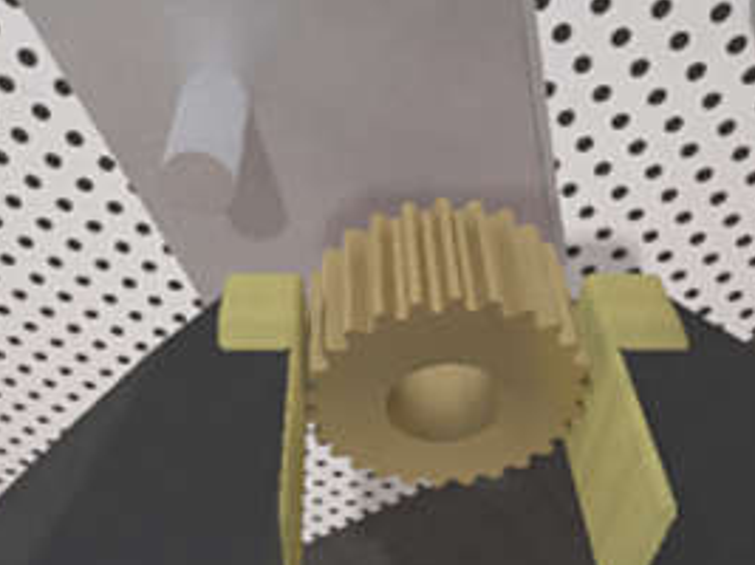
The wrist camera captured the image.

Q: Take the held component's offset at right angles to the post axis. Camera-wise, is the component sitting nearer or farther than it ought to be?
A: nearer
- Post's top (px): [197, 184]
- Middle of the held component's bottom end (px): [434, 306]
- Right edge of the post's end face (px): [235, 187]
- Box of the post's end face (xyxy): [159, 151, 235, 216]
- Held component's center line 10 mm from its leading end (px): [442, 375]
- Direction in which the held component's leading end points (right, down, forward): [0.00, -0.76, 0.65]
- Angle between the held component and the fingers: 3.5°
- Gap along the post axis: 29.0 mm
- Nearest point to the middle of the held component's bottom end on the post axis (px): [165, 335]
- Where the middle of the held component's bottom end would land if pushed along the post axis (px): [418, 155]
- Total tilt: 0.0°
